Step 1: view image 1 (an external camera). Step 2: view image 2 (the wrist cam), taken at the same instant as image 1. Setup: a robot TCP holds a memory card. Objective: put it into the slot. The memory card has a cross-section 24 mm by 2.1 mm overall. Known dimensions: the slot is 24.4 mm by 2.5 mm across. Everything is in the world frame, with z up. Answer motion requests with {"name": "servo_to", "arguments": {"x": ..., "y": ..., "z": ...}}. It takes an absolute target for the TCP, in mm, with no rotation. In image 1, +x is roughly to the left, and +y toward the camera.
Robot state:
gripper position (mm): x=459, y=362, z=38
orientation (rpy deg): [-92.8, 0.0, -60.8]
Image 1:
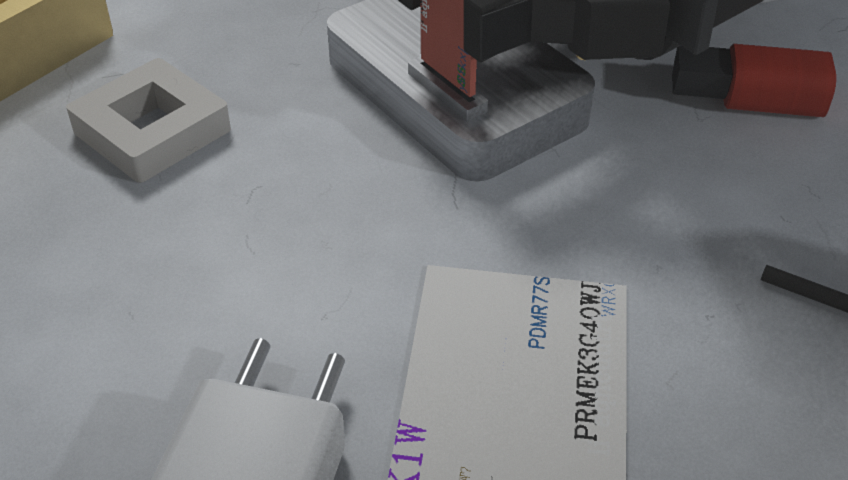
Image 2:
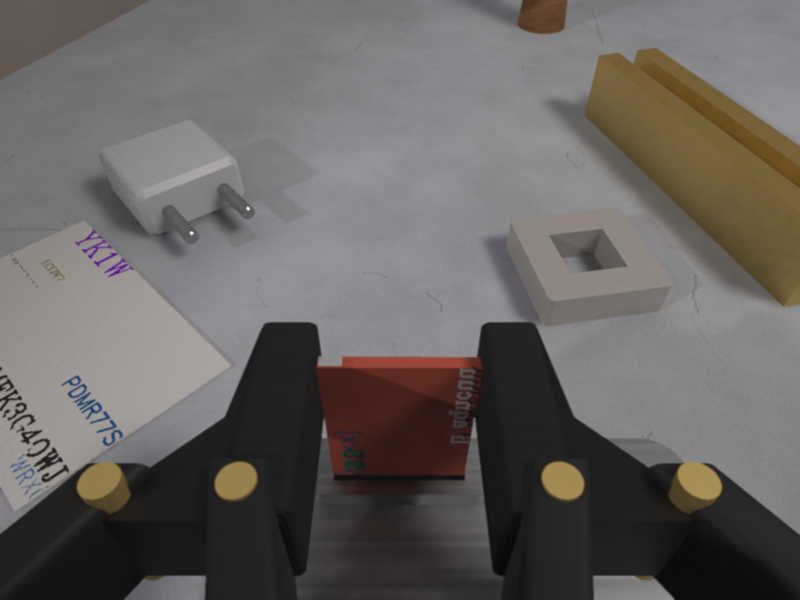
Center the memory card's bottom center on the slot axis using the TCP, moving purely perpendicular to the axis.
{"name": "servo_to", "arguments": {"x": 459, "y": 362, "z": 38}}
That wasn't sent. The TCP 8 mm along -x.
{"name": "servo_to", "arguments": {"x": 451, "y": 362, "z": 38}}
